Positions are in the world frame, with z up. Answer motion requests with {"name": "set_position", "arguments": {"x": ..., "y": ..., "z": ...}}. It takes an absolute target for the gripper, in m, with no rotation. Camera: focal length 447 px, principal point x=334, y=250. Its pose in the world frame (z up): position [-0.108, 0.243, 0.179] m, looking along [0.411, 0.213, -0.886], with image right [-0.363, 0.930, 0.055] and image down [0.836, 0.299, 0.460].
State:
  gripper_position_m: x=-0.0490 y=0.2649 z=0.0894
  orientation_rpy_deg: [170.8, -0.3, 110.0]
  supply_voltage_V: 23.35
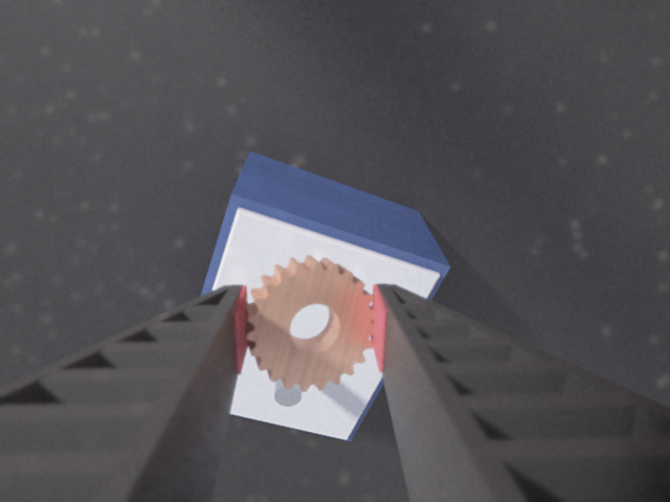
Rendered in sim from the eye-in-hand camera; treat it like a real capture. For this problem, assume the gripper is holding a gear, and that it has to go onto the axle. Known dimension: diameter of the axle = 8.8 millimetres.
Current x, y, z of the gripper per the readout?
x=-0.0490 y=0.2649 z=0.0894
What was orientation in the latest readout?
[170.8, -0.3, 110.0]
